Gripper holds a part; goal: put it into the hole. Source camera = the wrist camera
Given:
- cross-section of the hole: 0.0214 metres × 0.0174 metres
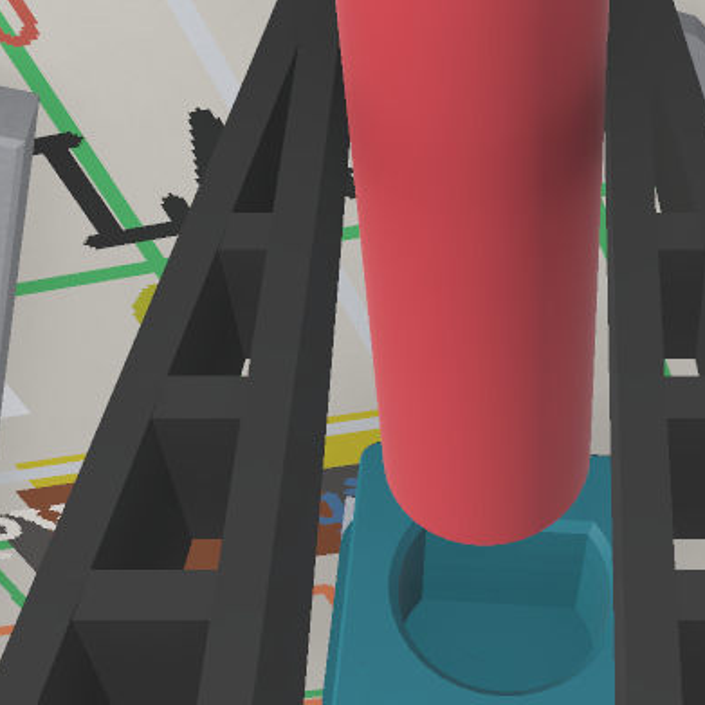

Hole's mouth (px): (505, 584)
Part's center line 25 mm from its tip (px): (481, 282)
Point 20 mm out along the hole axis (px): (519, 473)
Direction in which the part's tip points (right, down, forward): [-0.01, 0.72, 0.69]
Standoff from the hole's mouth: 24 mm
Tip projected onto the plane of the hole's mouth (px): (473, 584)
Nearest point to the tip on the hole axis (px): (521, 451)
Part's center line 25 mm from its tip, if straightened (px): (504, 278)

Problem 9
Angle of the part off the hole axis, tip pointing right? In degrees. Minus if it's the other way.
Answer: 4

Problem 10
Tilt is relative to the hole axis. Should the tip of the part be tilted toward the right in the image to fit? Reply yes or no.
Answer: no

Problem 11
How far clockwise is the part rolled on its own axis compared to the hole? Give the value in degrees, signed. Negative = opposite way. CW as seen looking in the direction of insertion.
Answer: -1

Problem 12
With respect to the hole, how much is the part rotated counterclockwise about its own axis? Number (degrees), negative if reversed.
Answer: 1

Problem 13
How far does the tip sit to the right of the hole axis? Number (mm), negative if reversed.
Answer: -3

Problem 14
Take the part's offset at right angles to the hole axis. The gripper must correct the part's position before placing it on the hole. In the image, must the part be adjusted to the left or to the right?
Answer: To the right

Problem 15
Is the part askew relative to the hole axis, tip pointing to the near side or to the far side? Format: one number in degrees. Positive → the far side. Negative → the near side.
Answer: 1
